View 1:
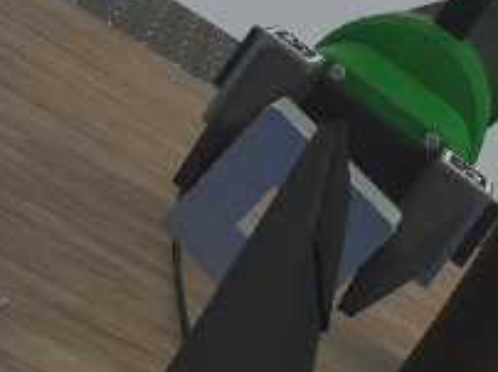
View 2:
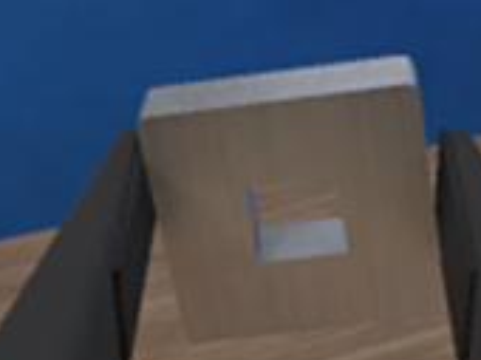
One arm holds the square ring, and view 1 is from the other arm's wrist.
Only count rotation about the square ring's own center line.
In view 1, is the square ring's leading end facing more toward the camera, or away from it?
Toward
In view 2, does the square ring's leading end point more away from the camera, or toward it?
Away
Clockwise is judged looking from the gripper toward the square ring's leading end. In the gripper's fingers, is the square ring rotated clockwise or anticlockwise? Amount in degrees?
9 deg anticlockwise
